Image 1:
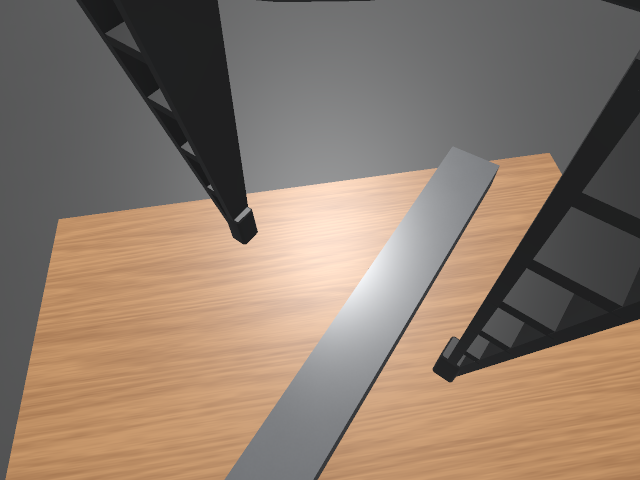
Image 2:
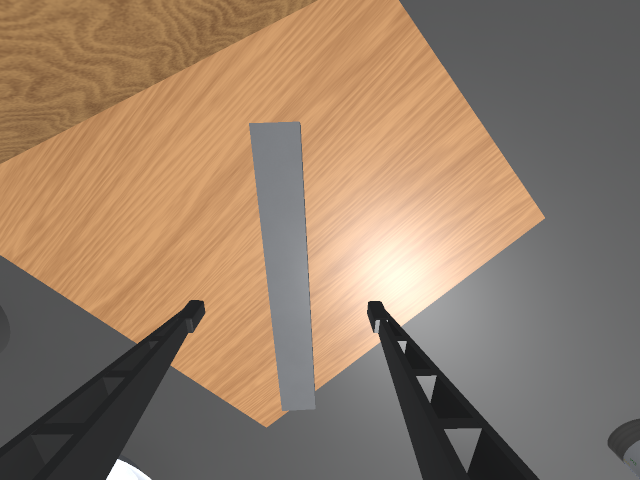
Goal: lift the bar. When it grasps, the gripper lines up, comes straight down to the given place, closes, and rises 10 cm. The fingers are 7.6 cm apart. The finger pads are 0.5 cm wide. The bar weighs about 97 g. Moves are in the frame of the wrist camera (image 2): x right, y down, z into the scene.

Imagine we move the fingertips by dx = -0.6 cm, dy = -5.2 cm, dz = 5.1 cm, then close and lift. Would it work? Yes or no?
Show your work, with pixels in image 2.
Open fingertips: (230, 208) and (345, 210)
Their height above the table: 0.5 cm
Way in: clear.
The fingers overlap it by 1.2 cm from their tips.
Width at the pads: 2.8 cm
Once gripped, the pads press on it head-on.
Weight: about 97 g
Center of mass: (289, 289), 5.9 cm horizontally from the middle of where it's gripped
The pads can hold that.
Answer: Yes
